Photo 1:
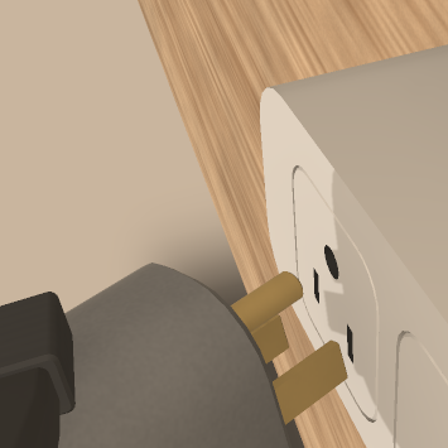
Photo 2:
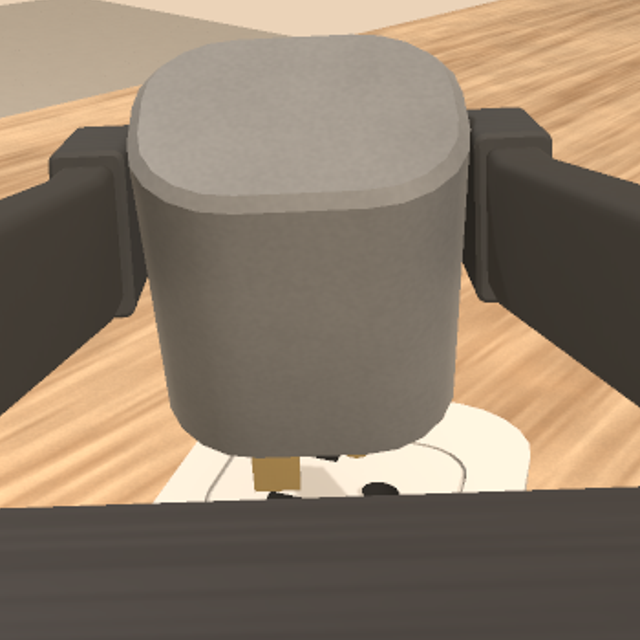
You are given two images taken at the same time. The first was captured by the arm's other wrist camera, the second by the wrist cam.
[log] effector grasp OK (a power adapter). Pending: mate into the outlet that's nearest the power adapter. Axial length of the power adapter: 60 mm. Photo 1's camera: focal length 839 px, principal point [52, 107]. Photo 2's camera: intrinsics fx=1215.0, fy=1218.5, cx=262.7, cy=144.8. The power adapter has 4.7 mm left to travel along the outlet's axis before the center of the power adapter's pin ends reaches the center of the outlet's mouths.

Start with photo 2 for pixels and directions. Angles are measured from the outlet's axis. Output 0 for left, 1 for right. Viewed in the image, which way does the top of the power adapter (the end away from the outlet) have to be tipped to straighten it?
1

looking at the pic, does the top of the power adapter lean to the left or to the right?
left

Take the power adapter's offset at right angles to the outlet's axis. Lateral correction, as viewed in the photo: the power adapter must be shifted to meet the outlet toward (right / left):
Right

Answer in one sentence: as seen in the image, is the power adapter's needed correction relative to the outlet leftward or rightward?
Its needed correction is rightward.

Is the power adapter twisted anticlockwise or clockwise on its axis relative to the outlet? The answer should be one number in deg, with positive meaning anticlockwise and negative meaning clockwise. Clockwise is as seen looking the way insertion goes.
17

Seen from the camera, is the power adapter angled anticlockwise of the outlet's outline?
Yes

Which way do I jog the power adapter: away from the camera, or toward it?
toward

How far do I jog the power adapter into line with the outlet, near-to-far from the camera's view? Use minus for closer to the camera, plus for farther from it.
-0.9 mm

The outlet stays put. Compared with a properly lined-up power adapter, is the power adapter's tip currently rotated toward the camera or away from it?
The tip is rotated 24° away from the camera.

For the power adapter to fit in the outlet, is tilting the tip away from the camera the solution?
No
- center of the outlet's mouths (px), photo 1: [332, 290]
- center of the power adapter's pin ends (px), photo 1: [302, 315]
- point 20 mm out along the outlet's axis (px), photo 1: [205, 320]
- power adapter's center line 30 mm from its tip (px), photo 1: [151, 420]
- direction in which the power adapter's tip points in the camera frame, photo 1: [0.83, -0.40, 0.38]
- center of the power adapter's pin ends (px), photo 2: [314, 447]
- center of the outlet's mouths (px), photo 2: [339, 483]
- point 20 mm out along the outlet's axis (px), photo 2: [349, 353]
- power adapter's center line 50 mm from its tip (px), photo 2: [300, 180]
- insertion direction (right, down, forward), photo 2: [-0.05, 0.96, 0.28]
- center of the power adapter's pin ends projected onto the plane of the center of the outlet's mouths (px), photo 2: [312, 477]
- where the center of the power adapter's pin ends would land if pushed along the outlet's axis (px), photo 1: [332, 308]

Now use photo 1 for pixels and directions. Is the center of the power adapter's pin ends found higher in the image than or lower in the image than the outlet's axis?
lower

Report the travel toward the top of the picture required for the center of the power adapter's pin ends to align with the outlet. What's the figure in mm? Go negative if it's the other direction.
2.6

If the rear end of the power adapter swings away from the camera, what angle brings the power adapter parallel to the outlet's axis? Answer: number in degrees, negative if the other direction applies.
18

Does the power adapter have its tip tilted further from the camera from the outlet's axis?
yes
